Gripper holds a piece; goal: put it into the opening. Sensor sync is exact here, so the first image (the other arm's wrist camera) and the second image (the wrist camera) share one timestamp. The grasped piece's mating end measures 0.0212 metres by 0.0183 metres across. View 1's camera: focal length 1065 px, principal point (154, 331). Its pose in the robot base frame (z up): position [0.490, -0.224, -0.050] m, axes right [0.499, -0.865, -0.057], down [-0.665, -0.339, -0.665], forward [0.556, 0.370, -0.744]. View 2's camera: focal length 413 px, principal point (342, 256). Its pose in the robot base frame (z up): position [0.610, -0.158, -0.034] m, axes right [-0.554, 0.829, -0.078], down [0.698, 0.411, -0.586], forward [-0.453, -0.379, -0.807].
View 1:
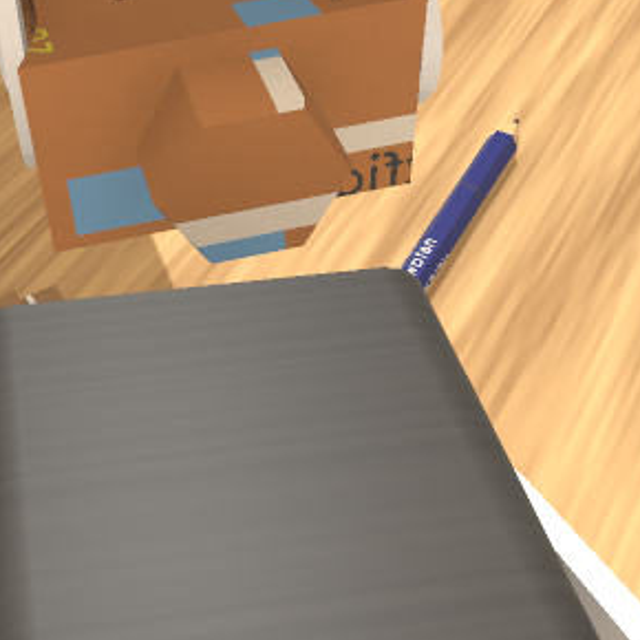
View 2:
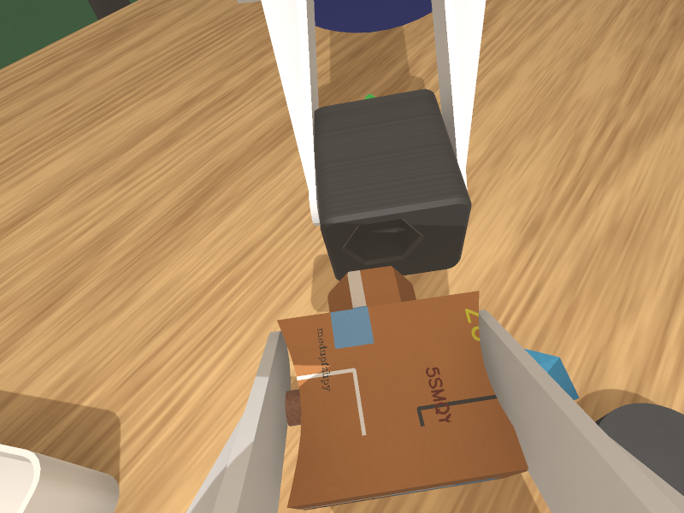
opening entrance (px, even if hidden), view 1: (235, 387)
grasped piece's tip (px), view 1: (256, 190)
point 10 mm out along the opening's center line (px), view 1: (215, 317)
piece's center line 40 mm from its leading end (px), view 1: (175, 7)
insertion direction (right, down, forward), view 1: [0.15, 0.68, -0.71]
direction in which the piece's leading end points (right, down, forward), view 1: [0.19, 0.68, -0.71]
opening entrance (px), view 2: (382, 243)
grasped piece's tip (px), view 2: (369, 286)
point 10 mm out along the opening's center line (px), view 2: (387, 273)
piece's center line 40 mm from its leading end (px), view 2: (404, 465)
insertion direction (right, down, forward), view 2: [-0.09, -0.84, 0.53]
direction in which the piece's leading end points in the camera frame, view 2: [-0.13, -0.83, 0.54]
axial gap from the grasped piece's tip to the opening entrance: 18.1 mm
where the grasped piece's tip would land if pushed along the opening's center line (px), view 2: (360, 227)
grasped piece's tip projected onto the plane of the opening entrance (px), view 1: (300, 309)
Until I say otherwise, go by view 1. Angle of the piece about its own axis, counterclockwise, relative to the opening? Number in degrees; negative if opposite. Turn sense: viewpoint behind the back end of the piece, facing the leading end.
-5.0
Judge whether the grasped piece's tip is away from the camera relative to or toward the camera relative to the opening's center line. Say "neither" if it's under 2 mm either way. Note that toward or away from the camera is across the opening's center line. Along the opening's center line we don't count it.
toward
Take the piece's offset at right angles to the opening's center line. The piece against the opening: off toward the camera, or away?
toward the camera
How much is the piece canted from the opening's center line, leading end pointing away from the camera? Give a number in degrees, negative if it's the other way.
0.7
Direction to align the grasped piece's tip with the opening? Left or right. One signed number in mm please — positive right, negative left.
-7.9
